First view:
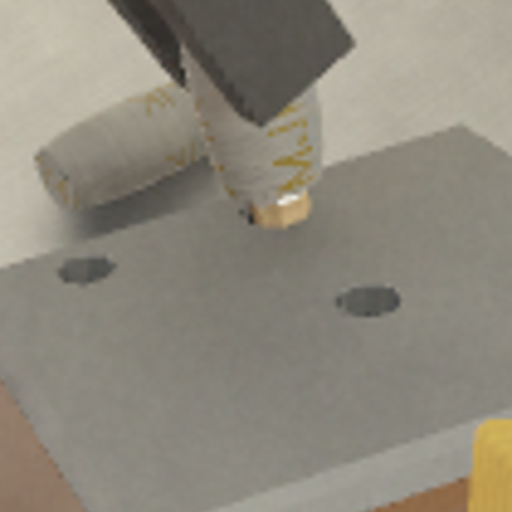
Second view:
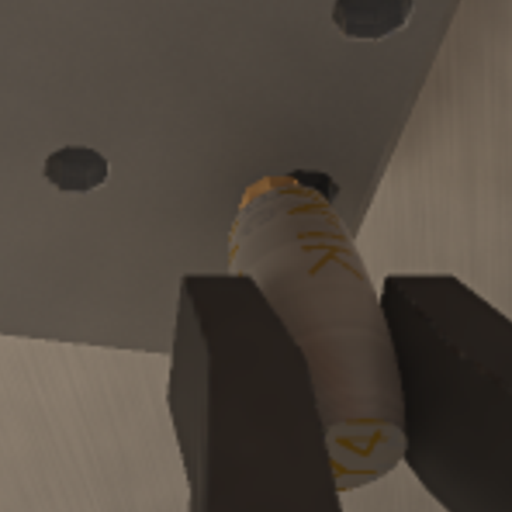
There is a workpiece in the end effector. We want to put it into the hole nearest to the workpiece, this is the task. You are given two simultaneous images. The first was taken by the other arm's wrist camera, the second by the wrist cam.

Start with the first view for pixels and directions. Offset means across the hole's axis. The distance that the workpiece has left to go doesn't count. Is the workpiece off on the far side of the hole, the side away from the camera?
No
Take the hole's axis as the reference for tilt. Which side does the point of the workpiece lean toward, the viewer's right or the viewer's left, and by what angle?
The viewer's right, 7°
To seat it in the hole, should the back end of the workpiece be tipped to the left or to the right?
right
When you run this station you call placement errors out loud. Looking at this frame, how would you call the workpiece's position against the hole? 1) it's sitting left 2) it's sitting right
2
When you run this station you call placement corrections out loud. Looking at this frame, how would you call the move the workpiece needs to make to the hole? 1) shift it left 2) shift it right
1
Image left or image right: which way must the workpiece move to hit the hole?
Image left
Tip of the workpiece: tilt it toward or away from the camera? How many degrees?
Away, 7°
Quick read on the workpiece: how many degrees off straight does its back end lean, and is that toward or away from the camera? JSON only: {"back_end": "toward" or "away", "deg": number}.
{"back_end": "away", "deg": 7}
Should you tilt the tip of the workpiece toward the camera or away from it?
away
